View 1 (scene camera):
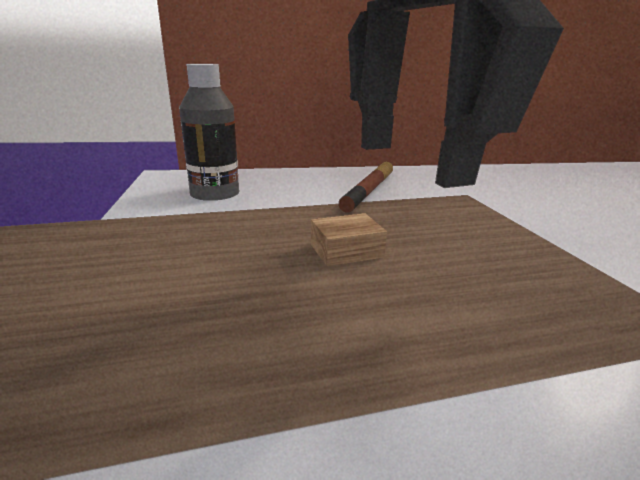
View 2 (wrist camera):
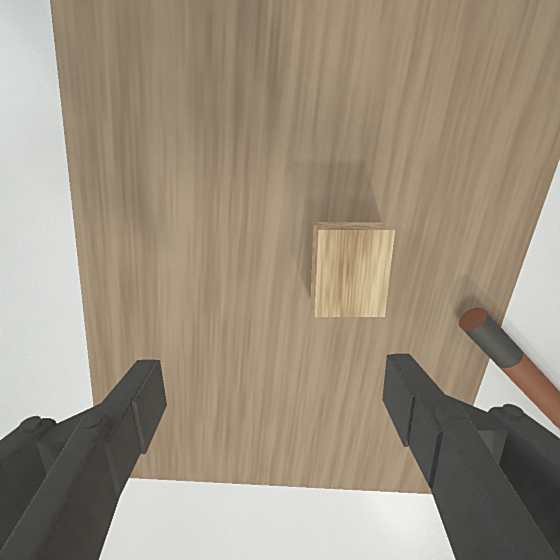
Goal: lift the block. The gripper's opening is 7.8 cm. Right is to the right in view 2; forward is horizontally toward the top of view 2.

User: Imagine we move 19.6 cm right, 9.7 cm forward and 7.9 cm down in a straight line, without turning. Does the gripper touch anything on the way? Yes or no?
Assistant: Yes
